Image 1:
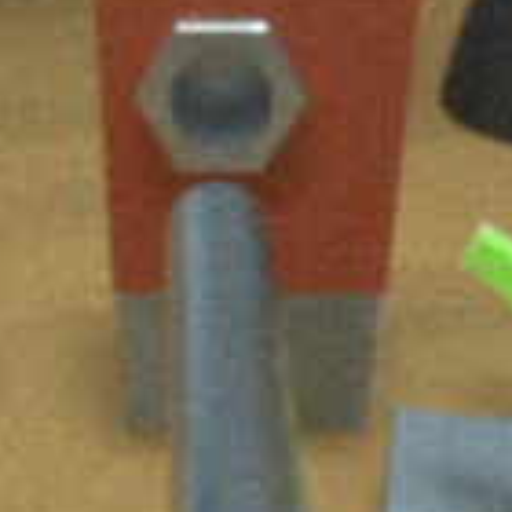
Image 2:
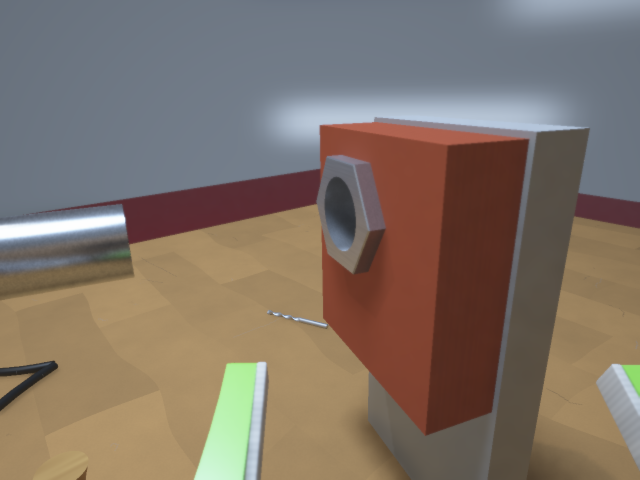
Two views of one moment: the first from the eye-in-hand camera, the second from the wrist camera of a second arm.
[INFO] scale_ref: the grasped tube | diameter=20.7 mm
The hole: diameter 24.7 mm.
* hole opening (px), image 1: (220,102)
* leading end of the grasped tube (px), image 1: (218,231)
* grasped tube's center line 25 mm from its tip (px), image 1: (222,295)
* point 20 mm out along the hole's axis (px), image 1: (219,138)
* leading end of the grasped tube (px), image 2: (128,241)
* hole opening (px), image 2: (339,214)
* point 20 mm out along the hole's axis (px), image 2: (281,221)
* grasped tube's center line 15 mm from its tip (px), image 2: (67,249)
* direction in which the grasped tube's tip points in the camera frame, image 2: [0.91, -0.16, 0.39]
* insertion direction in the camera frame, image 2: [0.93, -0.14, 0.35]
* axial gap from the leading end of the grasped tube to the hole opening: 65 mm
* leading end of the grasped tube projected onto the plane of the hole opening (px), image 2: (339,213)
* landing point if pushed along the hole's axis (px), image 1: (220,102)
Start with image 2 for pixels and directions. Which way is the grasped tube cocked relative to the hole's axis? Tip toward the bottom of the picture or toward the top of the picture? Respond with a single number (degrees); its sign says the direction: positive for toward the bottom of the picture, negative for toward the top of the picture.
-1
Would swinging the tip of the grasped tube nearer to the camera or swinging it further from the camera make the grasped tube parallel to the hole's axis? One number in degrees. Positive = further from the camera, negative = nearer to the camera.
-2
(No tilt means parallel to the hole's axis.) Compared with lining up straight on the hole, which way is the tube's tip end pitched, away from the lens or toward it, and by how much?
Away from the lens, 2°
